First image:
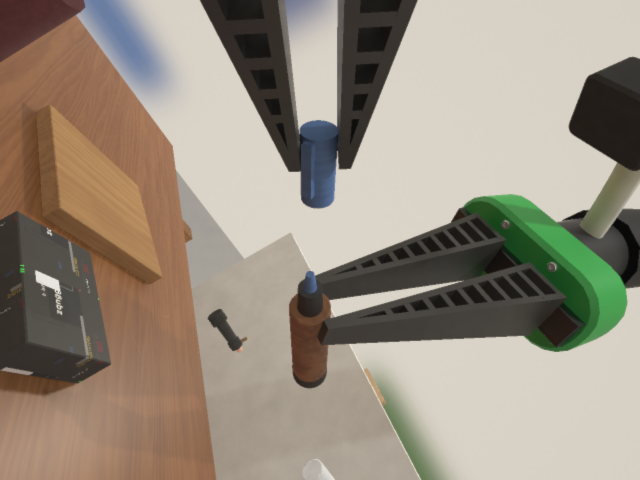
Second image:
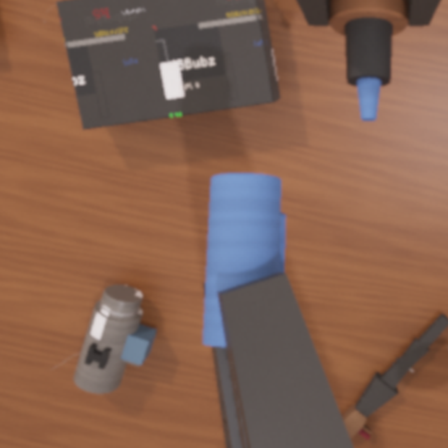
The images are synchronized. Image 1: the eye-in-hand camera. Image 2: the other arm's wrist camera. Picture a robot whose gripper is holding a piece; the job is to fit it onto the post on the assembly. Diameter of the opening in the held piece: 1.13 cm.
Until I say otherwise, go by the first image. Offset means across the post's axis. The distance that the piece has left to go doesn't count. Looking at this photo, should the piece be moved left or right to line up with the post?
It should be moved left.
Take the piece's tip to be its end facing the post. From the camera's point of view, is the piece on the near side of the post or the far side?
The far side.
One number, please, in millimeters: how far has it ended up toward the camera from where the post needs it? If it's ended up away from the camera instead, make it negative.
-26.8 mm
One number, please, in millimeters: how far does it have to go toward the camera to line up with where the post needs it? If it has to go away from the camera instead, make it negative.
+26.8 mm
